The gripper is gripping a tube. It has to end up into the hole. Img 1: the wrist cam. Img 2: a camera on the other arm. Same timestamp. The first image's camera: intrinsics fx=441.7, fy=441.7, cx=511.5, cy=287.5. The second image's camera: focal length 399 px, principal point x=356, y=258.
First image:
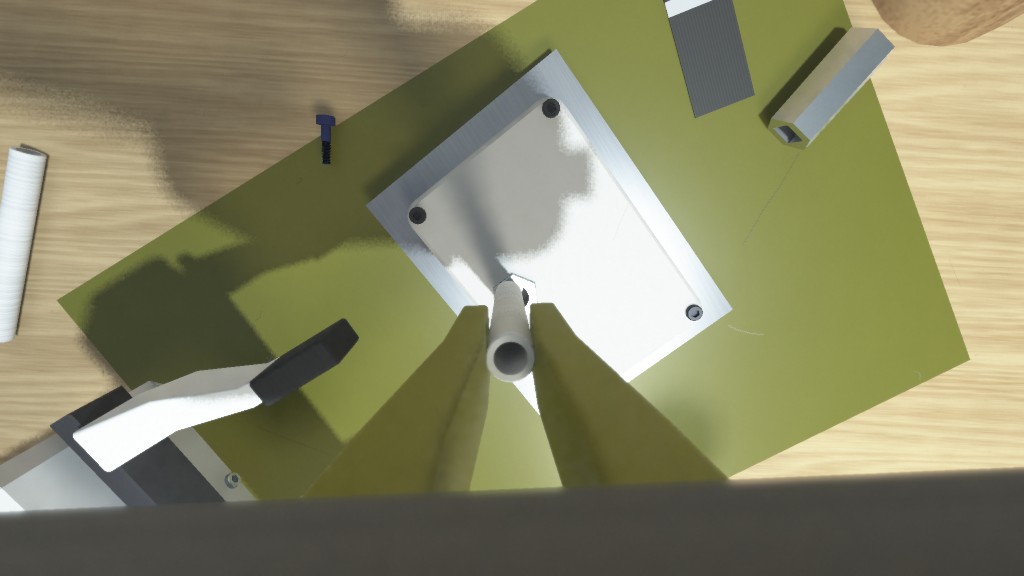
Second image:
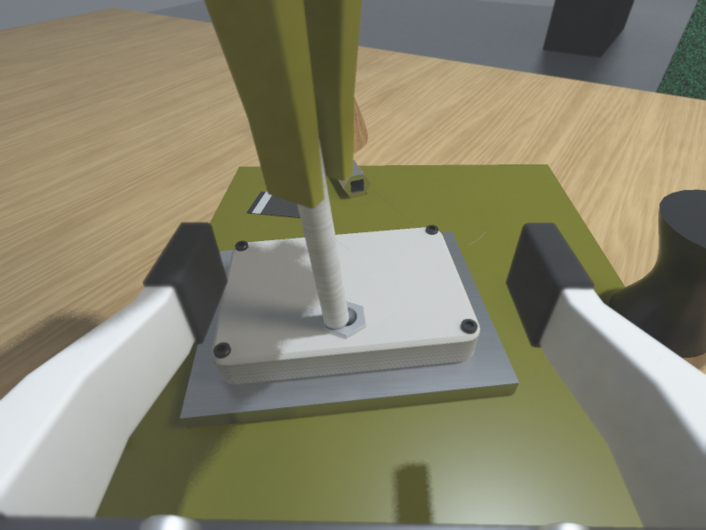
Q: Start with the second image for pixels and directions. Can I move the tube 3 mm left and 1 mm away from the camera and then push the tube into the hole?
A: Not yet. That move goes the wrong way. Tilt the tube's tail end 4° right and 2° towards the camera, pivoting on its tip. Move the tube 3 mm right and 1 mm away from the camera. Then guide it straight in.
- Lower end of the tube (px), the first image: x=508, y=293
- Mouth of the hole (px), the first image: x=515, y=298
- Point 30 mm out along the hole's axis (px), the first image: x=518, y=318
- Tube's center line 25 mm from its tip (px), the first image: x=508, y=304
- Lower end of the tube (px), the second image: x=336, y=318
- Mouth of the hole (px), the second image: x=344, y=316
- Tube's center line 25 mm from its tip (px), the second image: x=327, y=275
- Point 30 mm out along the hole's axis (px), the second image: x=340, y=265
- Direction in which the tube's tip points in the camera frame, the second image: [0.10, 0.76, 0.64]
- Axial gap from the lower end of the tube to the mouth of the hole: 1 mm
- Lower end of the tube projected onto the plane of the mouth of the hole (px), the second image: x=336, y=319
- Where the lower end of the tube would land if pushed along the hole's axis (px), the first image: x=508, y=293
